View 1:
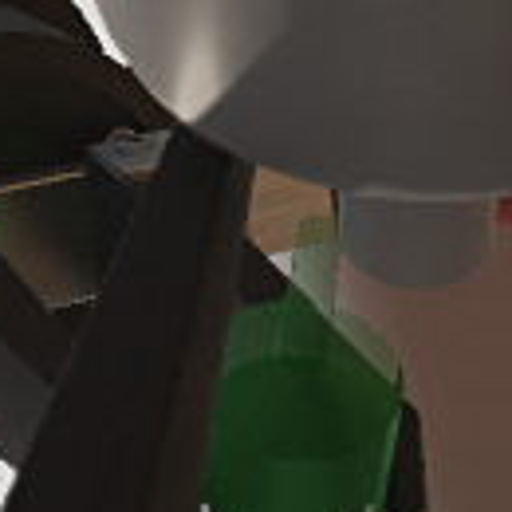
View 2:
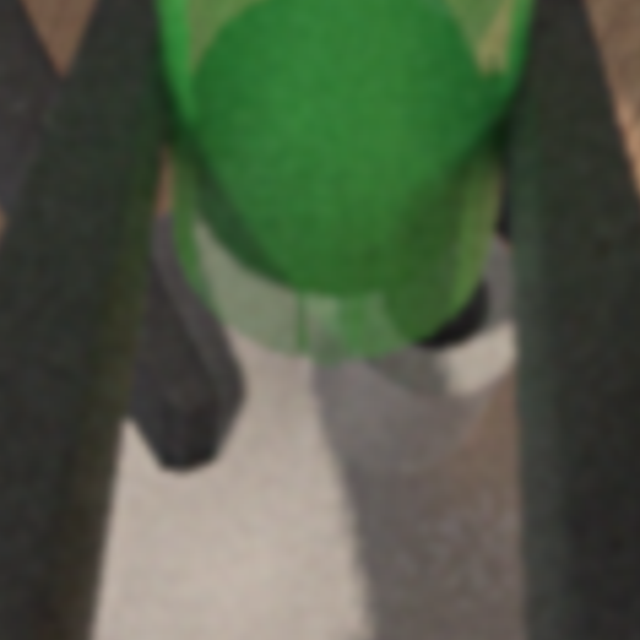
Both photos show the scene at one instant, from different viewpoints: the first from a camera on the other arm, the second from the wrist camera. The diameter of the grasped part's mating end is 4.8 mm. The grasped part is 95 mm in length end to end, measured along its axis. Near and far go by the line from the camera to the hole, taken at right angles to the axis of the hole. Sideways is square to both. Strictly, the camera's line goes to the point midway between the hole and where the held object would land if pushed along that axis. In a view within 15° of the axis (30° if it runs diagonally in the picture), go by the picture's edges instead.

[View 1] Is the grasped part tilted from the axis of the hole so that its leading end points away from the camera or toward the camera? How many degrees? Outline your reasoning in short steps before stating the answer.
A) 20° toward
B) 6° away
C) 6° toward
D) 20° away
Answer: Leading end at (320,229)
30 mm back along its center line: (286,461)
If it were straight, that would be at (321,434)
The difference has a component of 29.3 px toward the camera
At about 8.89 px/mm, that's 29.3 / 8.89 = 3.3 mm
Its back end leans asin(3.3 / 30) = 6° that way, so its leading end points away from the camera
Final answer: B
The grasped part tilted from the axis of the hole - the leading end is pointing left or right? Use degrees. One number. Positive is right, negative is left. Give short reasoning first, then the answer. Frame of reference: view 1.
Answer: Leading end at (320,229)
30 mm back along its center line: (286,461)
If it were straight, that would be at (321,434)
The difference has a component of 32.8 px left
At about 10.45 px/mm, that's 32.8 / 10.45 = 3.1 mm
Its back end leans asin(3.1 / 30) = 6° that way, so its leading end points right
Final answer: 6
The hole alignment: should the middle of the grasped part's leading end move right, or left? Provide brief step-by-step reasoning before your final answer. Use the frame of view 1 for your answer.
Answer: Leading end at (320,229), hole at (417,231)
Gap along the axis ≈ 0.4 mm
Pushed straight in, it lands at (320,226)
Its miss has a component of 96.9 px left
Scale that way ≈ 11.55 px/mm
Offset = 96.9 / 11.55 = 8.4 mm
Final answer: Right
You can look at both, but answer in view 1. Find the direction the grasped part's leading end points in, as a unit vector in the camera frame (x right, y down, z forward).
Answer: [0.16, -0.83, -0.54]
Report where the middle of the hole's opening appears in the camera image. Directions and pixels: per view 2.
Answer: (436,297)
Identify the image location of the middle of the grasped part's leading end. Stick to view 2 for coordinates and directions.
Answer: (327,340)
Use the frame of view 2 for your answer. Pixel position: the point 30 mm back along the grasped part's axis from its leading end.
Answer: (339,118)
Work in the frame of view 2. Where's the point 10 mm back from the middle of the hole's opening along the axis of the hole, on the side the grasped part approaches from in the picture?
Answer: (466,240)
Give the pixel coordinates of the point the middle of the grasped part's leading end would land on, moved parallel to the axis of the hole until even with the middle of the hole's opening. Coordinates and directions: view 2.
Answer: (326,342)
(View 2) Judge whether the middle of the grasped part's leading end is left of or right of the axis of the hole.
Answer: Left
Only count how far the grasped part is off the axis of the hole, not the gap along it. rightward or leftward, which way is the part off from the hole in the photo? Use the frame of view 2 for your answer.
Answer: leftward
